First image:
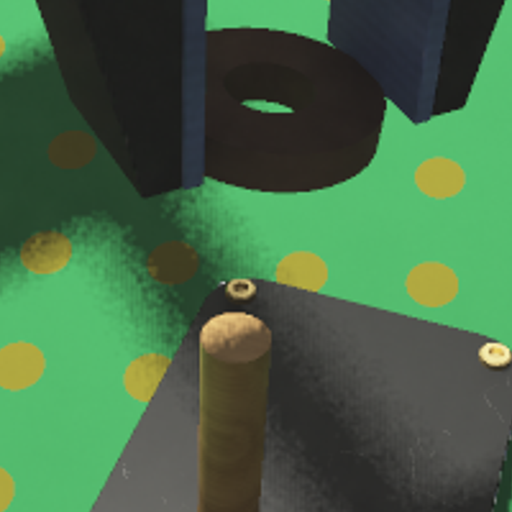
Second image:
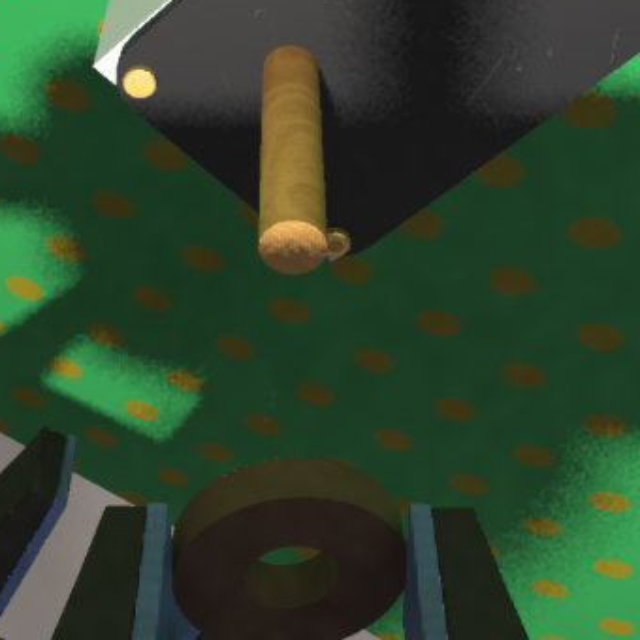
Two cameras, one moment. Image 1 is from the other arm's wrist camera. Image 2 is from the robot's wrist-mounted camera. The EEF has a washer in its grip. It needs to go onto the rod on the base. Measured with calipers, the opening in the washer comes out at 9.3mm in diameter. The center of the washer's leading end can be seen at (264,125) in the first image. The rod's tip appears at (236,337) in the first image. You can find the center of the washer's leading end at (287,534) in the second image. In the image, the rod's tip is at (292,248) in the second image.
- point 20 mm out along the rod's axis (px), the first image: (241,211)
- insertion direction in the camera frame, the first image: [-0.07, 0.73, 0.68]
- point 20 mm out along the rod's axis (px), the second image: (294,372)
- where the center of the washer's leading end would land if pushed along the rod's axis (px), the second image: (285,282)
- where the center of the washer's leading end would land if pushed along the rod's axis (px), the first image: (251,370)
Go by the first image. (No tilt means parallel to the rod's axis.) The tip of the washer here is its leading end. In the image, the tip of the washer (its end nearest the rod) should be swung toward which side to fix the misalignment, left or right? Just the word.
right
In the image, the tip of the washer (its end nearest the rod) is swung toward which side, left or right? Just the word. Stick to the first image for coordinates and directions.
left
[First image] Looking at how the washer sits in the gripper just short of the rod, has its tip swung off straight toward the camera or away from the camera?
Its tip has swung 2° toward the camera.
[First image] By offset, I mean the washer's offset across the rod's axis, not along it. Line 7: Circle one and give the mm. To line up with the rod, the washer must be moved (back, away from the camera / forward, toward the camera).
Back, away from the camera, 5.5 mm
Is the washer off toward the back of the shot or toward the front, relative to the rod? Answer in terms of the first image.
Toward the front
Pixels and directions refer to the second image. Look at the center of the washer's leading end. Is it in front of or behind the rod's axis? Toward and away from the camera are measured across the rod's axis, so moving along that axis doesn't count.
behind
